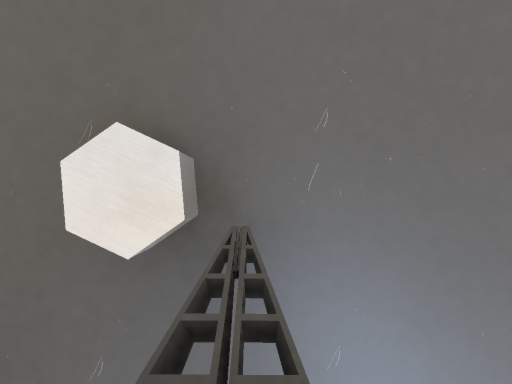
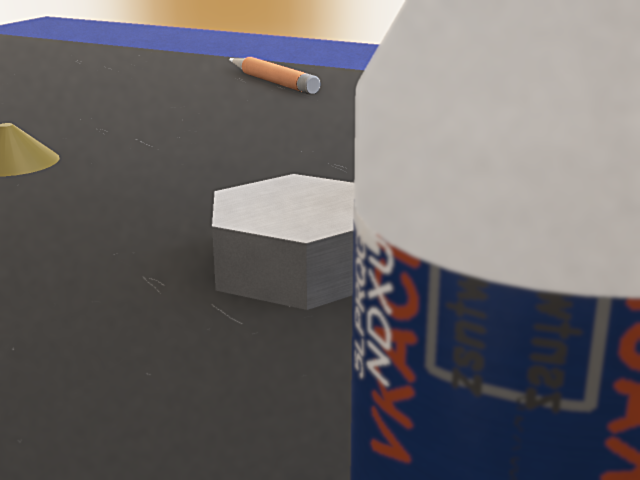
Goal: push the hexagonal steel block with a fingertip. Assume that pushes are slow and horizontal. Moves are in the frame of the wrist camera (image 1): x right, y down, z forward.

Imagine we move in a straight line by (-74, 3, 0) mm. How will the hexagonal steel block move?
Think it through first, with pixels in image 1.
The push goes from (240, 230) to (118, 236).
In image 1, it goes mostly left.
The center of mass is at (136, 190).
The push's line passes below the center of mass.
Pushing left, below the center of mass, turns it clockwise.
Answer: It slides, and turns clockwise by about 25° (seen from above).

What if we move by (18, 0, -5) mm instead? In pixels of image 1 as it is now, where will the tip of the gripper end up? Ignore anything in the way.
(271, 232)
